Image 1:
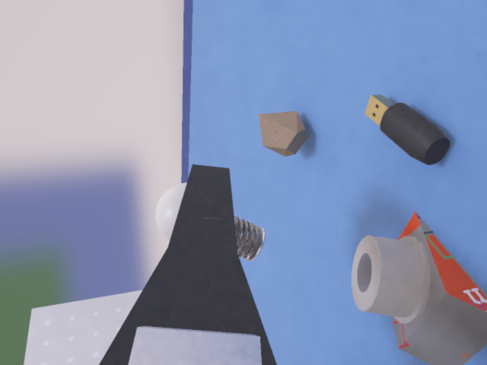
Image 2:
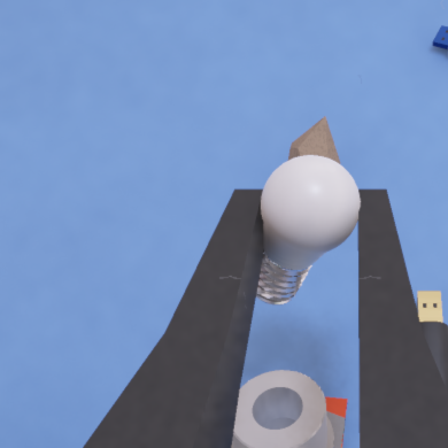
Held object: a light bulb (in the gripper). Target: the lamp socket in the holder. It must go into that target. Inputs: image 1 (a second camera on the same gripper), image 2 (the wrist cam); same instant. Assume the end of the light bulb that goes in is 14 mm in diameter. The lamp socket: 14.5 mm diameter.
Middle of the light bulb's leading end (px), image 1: x=256, y=244
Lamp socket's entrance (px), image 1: x=364, y=272
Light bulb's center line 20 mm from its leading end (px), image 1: x=210, y=224
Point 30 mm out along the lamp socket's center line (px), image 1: x=284, y=260
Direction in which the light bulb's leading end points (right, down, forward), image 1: [0.86, 0.42, 0.30]
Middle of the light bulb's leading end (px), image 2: x=271, y=285
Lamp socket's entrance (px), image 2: x=277, y=407
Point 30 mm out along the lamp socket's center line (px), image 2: x=269, y=331
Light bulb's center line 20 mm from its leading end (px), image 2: x=297, y=231
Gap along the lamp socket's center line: 41 mm
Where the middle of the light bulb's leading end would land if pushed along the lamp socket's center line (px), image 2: x=281, y=391
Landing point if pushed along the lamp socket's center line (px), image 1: x=361, y=260
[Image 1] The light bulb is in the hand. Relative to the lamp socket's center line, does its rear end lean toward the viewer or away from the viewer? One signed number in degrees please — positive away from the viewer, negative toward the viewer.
-20
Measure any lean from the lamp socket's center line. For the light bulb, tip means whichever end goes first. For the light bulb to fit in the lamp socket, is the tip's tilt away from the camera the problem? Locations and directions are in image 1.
Yes
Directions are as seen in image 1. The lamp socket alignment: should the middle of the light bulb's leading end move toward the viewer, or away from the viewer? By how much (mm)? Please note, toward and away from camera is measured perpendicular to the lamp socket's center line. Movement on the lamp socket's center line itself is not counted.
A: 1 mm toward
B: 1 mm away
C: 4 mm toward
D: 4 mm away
C
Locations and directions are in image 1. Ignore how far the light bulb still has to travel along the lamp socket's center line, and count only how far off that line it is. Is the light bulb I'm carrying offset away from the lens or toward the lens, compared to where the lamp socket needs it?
It's offset away from the lens.
